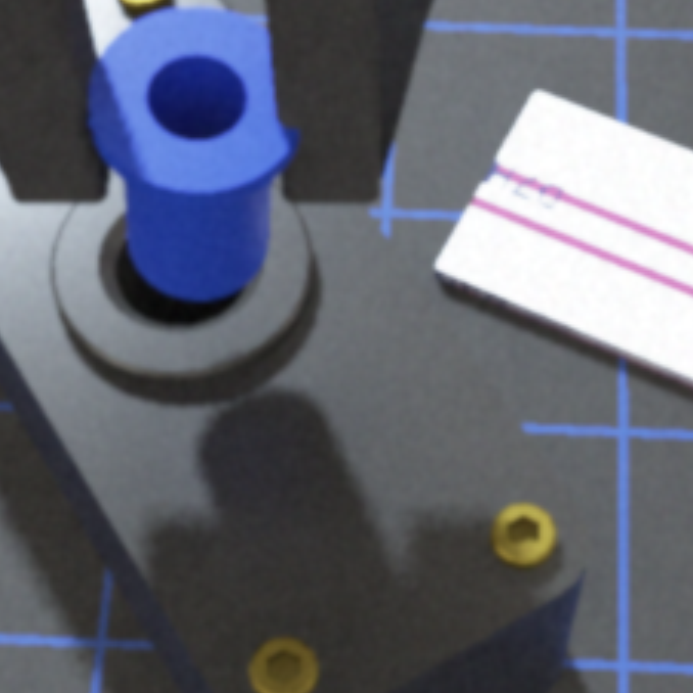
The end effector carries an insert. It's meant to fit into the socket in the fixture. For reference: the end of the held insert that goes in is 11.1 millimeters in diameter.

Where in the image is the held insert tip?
(198, 237)

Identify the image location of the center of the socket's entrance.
(181, 259)

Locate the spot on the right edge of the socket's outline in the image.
(248, 248)

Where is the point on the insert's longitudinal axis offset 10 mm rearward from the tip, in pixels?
(197, 171)

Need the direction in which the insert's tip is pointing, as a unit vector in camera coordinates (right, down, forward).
[-0.09, 0.36, 0.93]

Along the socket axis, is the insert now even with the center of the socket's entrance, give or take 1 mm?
no

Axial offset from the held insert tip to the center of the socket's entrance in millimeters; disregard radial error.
9 mm

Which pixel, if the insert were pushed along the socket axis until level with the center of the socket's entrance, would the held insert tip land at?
(208, 298)

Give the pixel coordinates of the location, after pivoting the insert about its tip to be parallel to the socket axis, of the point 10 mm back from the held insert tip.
(186, 164)

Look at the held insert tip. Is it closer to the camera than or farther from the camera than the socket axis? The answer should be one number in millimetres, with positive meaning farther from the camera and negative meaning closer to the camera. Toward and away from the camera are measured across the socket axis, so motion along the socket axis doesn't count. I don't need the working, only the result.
-4

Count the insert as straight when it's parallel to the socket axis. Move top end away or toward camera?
away

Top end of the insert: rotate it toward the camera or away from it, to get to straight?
Away

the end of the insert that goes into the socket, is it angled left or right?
left

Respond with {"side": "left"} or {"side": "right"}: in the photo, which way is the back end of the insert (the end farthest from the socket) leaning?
{"side": "right"}

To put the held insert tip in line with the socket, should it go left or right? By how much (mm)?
2 mm left
